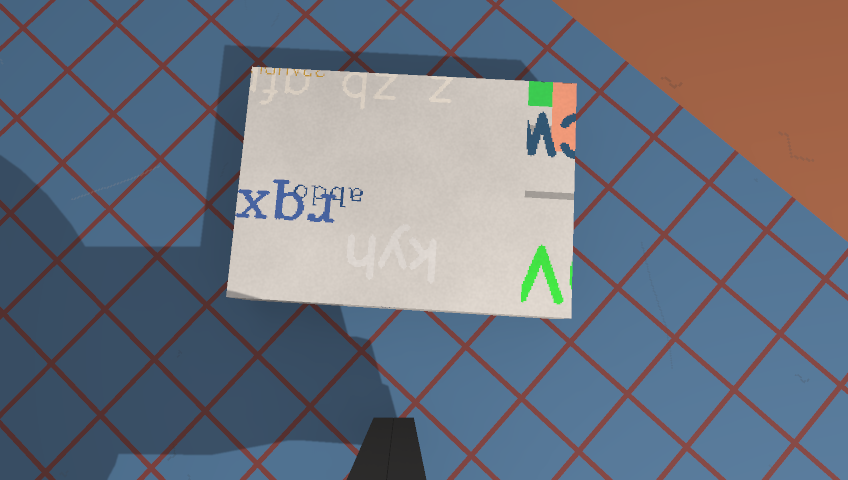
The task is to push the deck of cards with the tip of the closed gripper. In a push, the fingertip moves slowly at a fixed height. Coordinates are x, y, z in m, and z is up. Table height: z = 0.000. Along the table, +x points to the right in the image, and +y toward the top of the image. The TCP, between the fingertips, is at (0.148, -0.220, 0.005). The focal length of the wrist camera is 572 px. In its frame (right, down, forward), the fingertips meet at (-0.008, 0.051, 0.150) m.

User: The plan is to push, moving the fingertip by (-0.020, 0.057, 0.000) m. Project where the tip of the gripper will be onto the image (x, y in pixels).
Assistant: (324, 221)

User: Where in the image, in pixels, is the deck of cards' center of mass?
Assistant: (407, 195)

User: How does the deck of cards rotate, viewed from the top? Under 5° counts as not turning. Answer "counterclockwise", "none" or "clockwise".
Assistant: clockwise

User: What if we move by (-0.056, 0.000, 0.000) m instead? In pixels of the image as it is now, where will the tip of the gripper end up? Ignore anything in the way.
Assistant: (180, 433)

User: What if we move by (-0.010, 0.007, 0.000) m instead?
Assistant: (358, 407)

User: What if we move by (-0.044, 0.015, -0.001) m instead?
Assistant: (231, 374)

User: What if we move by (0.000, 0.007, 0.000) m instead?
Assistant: (394, 407)

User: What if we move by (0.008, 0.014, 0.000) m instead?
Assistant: (426, 378)
